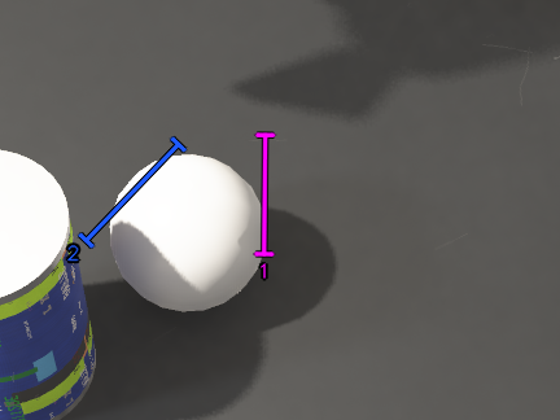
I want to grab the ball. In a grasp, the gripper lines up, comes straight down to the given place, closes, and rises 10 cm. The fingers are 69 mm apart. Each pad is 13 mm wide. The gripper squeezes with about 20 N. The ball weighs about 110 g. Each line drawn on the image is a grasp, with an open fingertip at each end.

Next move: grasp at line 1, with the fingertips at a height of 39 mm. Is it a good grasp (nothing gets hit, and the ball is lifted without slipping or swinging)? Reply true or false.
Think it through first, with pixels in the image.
Open fingertips: (264, 254) and (265, 135)
Way in: a finger hits the ball at (249, 238).
Answer: false
